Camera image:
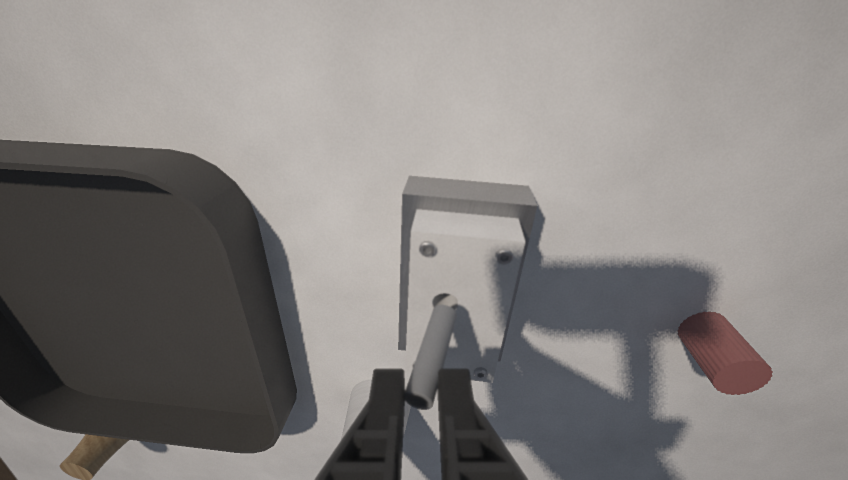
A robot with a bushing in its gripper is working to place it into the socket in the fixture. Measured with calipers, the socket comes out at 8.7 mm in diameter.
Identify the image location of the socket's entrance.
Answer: (445, 303)
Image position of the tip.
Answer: (444, 313)
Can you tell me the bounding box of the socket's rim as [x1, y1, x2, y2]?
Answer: [432, 293, 457, 313]
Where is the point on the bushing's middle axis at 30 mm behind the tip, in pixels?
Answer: (418, 400)
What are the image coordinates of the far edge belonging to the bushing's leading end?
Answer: (444, 321)
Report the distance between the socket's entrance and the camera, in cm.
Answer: 12.5 cm
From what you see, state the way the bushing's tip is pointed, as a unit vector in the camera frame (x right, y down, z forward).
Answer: [0.28, -0.57, 0.77]
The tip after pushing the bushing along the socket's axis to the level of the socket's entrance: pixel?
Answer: (445, 296)
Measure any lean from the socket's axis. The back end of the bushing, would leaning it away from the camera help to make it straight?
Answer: No
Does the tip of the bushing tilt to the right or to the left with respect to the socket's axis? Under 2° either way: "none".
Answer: right
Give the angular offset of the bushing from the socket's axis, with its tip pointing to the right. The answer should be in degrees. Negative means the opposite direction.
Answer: 10
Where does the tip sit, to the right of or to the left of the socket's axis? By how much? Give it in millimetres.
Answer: 0 mm
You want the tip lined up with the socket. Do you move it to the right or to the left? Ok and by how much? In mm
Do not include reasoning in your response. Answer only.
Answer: 0 mm
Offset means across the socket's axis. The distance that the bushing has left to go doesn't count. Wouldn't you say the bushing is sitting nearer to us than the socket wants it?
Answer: Yes
